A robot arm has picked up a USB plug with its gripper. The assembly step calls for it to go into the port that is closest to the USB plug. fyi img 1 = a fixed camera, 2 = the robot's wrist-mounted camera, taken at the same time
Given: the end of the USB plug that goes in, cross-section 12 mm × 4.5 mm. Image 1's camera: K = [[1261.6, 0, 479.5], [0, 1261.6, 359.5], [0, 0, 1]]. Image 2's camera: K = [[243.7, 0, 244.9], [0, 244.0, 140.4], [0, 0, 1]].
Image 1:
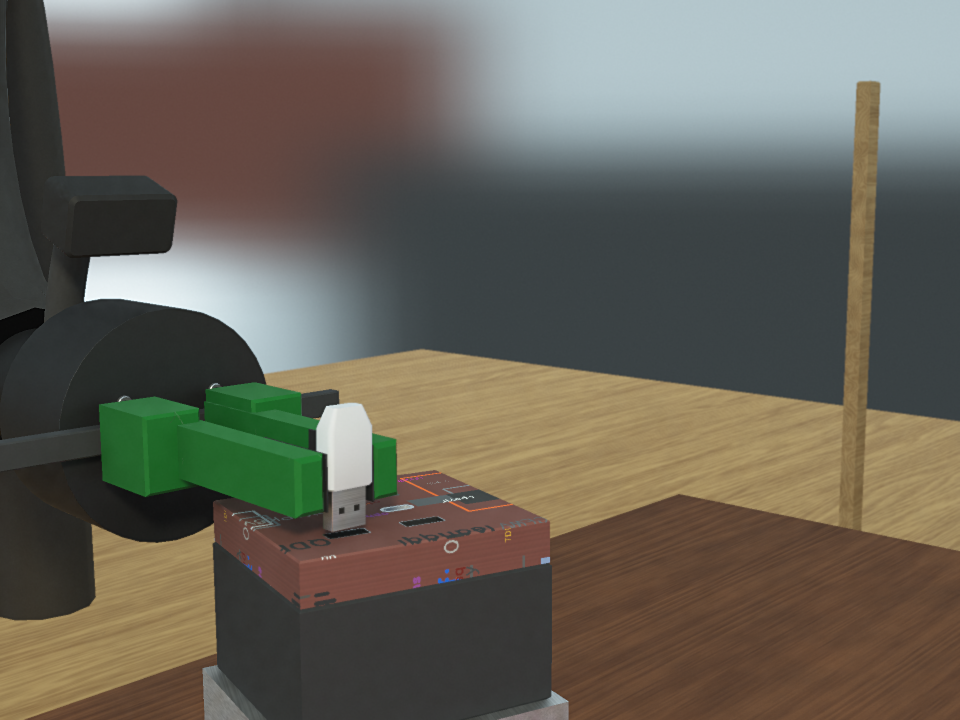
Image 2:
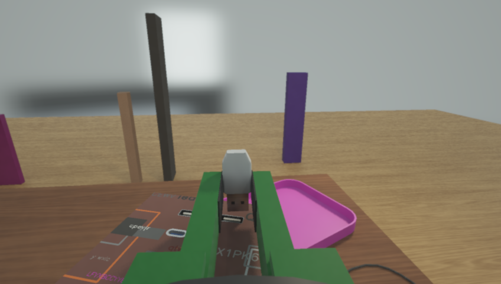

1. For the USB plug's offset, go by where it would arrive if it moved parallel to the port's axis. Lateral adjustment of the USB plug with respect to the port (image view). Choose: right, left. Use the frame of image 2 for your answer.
Left
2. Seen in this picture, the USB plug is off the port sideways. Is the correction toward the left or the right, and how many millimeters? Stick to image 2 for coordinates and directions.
Toward the left, 4 mm
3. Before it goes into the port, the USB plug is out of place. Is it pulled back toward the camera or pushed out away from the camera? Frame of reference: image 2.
Pushed out
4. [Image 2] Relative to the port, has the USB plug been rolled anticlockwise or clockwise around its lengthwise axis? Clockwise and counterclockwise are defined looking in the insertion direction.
Anticlockwise
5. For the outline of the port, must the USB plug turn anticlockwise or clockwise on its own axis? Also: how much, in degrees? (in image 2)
Clockwise, 14°
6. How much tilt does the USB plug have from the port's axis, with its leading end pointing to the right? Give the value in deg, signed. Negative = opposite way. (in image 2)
1
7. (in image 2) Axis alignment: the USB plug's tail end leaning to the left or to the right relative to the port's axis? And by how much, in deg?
Left, 1°
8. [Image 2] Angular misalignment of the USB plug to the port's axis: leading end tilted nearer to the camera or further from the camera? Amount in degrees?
0°
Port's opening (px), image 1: [346, 533]
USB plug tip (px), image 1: [344, 527]
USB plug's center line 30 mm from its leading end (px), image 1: [344, 423]
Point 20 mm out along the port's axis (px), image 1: [345, 465]
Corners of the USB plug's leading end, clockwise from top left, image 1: [322, 529], [356, 521], [366, 524], [332, 532]
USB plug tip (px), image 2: [238, 209]
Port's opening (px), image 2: [231, 218]
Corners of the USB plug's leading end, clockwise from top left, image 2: [227, 207], [248, 206], [248, 211], [227, 212]
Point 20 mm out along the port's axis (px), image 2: [231, 186]
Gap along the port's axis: 4 mm
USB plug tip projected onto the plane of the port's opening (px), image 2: [238, 214]
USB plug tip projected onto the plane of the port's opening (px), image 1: [344, 539]
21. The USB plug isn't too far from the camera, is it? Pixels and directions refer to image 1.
No, it isn't.
